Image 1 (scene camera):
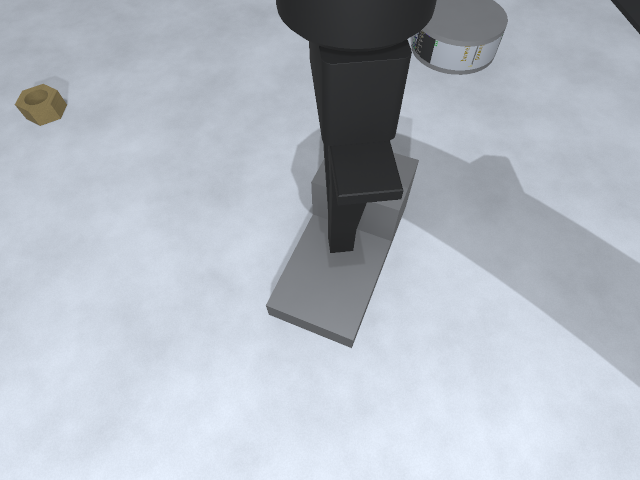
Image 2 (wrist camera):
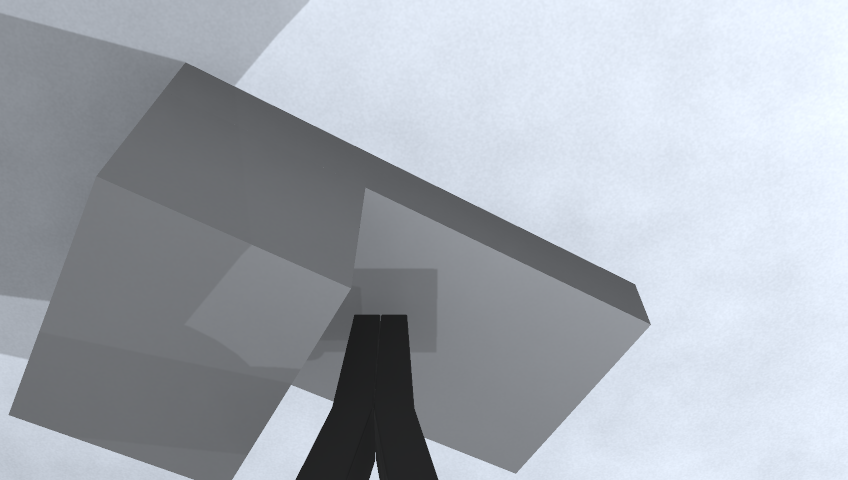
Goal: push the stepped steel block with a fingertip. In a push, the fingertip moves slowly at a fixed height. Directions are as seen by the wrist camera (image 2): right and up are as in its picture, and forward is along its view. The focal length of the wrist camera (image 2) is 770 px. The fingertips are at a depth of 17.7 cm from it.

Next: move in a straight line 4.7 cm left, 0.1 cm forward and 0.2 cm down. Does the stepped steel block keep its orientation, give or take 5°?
No.

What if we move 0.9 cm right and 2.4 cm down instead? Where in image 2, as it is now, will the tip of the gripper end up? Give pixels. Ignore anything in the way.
(421, 447)
